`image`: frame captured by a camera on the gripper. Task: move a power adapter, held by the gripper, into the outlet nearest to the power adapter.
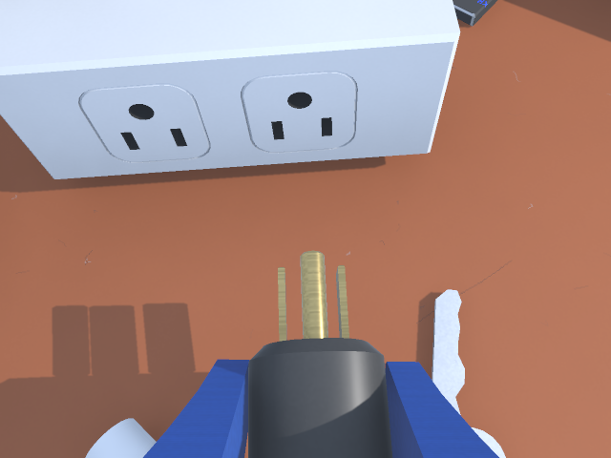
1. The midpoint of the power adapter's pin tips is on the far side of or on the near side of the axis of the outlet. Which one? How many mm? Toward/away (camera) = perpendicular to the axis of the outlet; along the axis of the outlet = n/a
near side, 4.5 mm

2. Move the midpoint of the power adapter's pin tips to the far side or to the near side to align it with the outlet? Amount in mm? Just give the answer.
far side, 4.5 mm

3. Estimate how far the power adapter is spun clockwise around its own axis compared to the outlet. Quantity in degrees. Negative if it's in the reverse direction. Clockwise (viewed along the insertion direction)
3

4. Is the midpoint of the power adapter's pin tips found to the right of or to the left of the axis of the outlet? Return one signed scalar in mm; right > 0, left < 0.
0.4

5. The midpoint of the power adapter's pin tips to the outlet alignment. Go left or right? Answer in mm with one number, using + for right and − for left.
-0.4

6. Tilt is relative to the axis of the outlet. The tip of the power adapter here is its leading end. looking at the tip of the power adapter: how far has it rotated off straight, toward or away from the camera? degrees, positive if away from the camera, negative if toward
-7°

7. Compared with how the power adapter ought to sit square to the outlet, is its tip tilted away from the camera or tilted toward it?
Toward it

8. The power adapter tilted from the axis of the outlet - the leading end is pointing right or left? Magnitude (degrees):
right, 1°
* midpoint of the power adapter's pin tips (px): [311, 262]
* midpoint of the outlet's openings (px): [301, 116]
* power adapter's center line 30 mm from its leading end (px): [317, 414]
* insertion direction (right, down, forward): [-0.05, -0.88, 0.46]
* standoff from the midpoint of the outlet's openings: 42.4 mm
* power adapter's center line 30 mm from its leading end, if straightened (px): [320, 411]
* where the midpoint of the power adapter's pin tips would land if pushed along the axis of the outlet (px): [301, 104]
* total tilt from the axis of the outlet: 7°
